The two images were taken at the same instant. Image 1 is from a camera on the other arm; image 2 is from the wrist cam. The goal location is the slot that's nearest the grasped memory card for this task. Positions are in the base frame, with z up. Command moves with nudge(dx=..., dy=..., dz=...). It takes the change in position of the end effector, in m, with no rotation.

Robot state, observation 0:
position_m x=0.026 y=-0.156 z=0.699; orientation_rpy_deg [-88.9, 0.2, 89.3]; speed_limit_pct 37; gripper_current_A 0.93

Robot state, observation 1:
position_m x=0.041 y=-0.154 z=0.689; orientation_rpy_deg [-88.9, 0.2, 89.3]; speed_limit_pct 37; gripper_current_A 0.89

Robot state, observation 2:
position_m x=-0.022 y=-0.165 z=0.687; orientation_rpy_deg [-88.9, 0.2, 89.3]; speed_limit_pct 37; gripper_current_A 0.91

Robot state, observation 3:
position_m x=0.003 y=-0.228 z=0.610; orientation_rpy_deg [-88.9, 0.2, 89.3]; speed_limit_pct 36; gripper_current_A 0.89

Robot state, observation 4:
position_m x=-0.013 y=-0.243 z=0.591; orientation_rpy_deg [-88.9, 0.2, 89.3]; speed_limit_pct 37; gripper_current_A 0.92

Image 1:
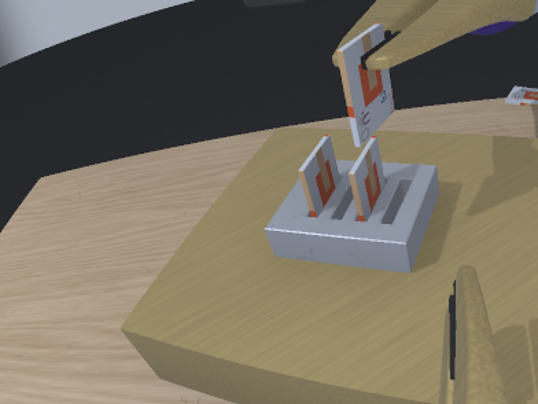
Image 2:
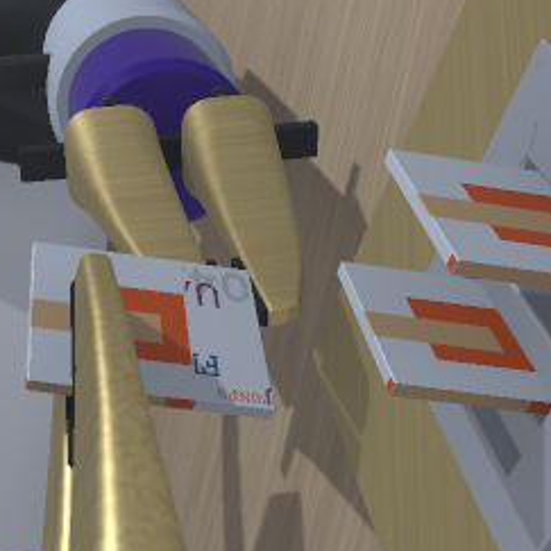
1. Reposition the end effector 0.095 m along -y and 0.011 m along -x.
nudge(dx=-0.011, dy=-0.095, dz=0.000)

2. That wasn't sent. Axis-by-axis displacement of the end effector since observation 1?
x=-0.054 y=-0.089 z=-0.098
